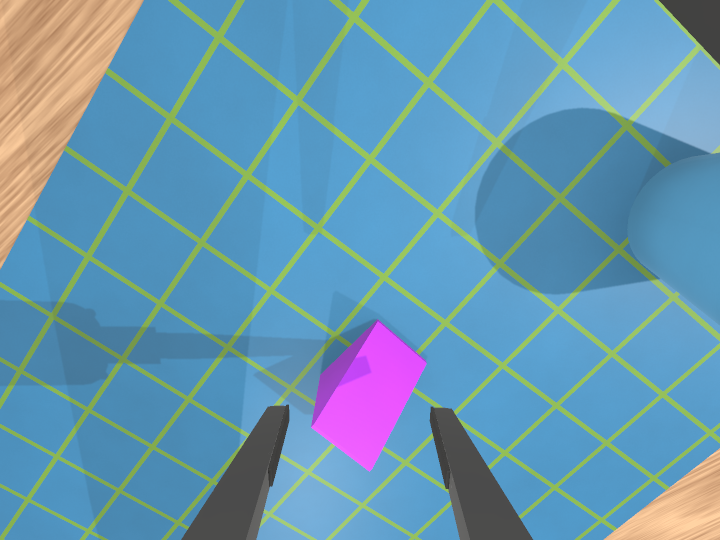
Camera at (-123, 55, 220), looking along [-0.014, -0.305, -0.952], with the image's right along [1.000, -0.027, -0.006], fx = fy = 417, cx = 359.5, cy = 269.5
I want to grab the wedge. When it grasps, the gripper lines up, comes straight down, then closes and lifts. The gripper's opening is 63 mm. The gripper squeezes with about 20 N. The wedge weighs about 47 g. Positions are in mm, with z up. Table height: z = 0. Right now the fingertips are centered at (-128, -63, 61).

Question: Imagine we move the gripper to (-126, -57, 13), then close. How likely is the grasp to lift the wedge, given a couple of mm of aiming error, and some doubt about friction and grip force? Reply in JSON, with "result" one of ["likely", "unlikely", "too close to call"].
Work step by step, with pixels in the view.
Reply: Open fingertips: (306, 347) and (420, 349)
Their height above the table: 13 mm
Way in: clear.
The fingers overlap it by 9 mm from their tips.
They meet a corner or a slope.
That's too steep for friction to hold.
Answer: {"result": "unlikely"}

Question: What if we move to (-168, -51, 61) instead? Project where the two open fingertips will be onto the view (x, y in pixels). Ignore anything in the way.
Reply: (195, 390) and (337, 392)

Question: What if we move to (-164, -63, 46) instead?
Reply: (219, 393) and (349, 395)

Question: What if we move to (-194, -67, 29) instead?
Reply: (173, 382) and (293, 383)
